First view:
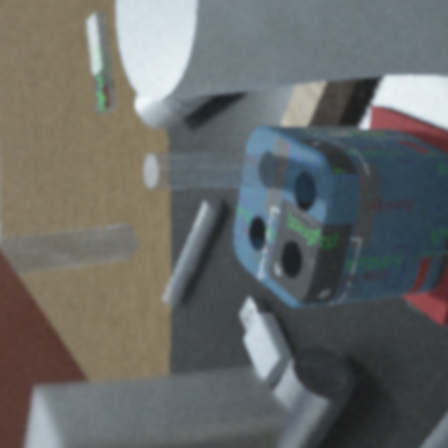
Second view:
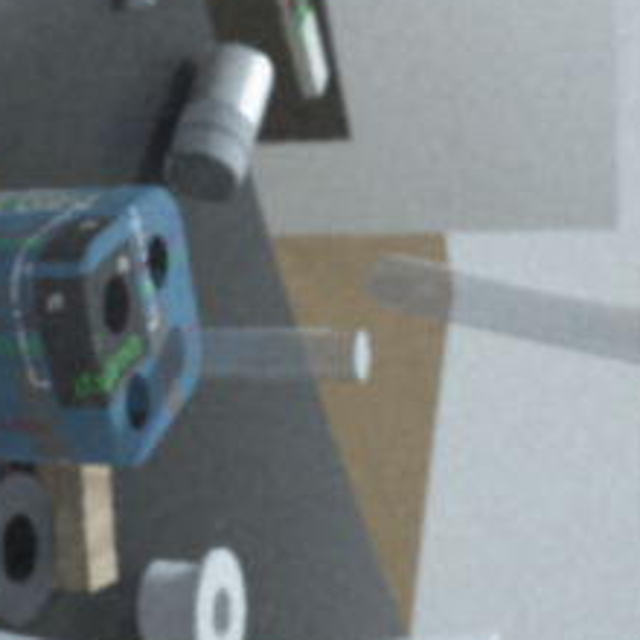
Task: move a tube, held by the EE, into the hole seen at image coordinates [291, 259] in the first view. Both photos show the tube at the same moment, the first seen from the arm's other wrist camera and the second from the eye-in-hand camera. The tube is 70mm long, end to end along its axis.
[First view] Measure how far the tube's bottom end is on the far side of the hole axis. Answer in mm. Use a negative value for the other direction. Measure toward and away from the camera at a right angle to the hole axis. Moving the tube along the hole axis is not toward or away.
12.3
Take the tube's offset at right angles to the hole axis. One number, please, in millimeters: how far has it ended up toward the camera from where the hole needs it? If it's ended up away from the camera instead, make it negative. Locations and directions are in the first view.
-12.3 mm
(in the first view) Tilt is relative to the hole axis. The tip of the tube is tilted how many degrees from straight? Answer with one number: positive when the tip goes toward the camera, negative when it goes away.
-19.6°
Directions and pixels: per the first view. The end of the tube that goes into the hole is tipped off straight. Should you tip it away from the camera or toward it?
toward
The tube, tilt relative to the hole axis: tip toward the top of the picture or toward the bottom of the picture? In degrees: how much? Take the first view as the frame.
4.3° up
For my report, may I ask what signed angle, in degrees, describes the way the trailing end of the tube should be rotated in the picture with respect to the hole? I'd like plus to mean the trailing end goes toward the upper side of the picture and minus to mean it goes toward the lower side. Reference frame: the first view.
+4.3°
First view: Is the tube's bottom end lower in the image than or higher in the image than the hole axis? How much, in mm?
7.1 mm higher
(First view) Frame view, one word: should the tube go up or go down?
down
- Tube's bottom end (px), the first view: (127, 241)
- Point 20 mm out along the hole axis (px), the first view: (231, 263)
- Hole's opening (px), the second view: (116, 304)
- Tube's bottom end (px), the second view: (381, 279)
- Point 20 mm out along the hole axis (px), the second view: (220, 305)
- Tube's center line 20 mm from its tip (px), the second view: (483, 301)
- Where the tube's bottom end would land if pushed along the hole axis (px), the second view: (148, 279)
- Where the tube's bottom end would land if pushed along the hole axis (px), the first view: (267, 235)
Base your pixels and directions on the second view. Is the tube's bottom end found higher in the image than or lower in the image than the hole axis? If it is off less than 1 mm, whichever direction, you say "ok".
Higher
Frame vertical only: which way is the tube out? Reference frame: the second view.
Toward the top
